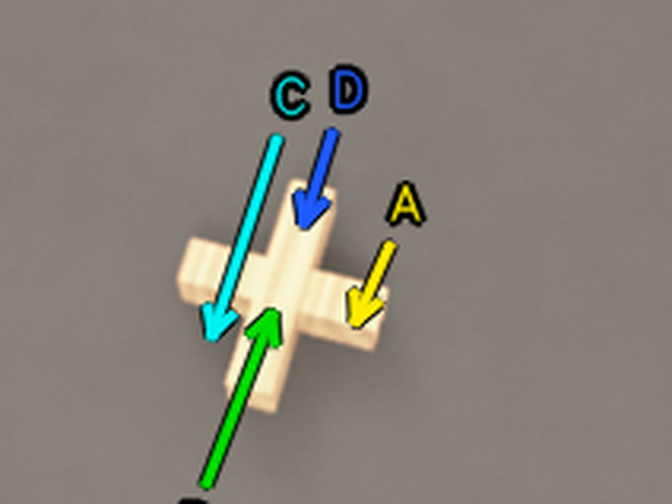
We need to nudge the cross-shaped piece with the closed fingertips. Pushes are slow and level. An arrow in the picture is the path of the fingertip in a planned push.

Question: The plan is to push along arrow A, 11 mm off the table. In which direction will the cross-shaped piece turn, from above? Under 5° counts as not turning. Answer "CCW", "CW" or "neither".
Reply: CW
